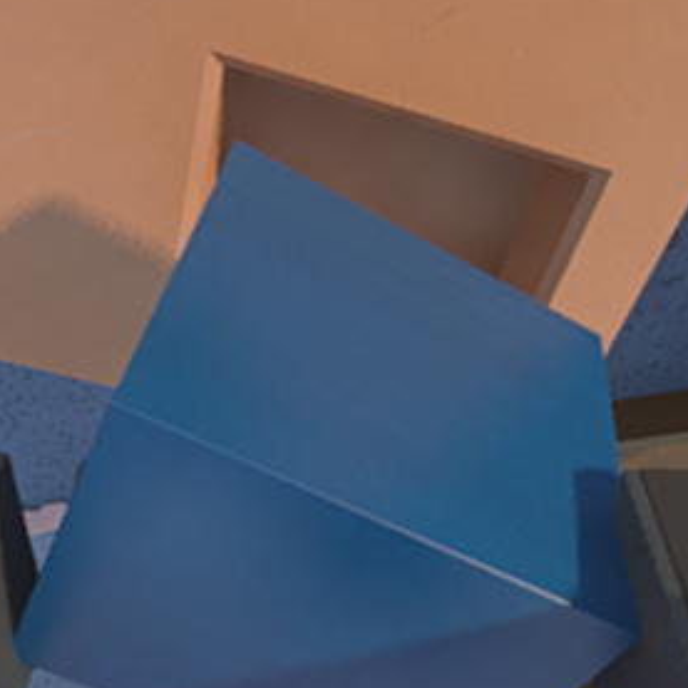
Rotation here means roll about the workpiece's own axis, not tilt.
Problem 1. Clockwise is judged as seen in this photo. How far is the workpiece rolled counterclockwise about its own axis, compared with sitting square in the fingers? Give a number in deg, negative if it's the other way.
-26
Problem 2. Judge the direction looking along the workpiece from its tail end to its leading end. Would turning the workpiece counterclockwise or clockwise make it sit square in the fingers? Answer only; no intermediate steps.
counterclockwise
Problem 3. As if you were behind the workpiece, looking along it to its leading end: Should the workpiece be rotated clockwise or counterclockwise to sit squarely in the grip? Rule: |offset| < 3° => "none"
counterclockwise
